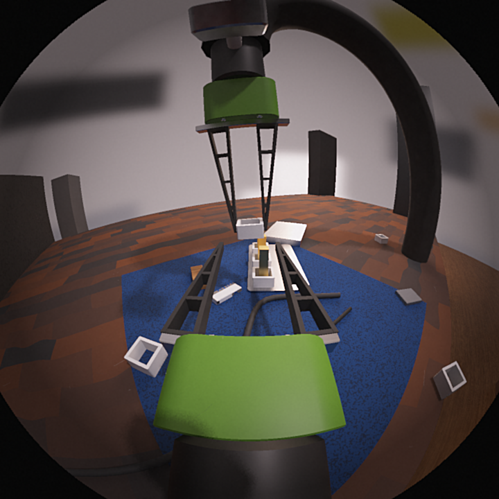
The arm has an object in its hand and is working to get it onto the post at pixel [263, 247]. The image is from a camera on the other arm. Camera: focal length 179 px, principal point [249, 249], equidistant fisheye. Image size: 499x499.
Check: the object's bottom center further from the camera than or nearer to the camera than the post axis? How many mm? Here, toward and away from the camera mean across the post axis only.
Unclear from this view: somewhere between 14.0 mm nearer and 1.0 mm nearer. I'd look again from closer, or from another side.

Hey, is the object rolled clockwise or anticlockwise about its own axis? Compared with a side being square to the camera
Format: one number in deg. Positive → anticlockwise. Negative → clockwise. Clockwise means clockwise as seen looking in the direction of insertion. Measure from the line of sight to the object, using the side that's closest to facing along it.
-2

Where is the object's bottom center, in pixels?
[250, 234]

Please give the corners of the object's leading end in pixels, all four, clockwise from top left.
[239, 231], [262, 230], [264, 238], [237, 239]

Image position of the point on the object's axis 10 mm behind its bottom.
[250, 226]

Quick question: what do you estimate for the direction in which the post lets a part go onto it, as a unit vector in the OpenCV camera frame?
[0.01, 0.91, 0.40]

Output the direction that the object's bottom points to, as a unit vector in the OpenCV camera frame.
[0.07, 0.91, 0.40]

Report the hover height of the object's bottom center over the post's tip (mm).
20.4

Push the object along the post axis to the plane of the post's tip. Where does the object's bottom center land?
[251, 251]

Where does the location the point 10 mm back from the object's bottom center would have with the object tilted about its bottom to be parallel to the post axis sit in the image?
[250, 226]
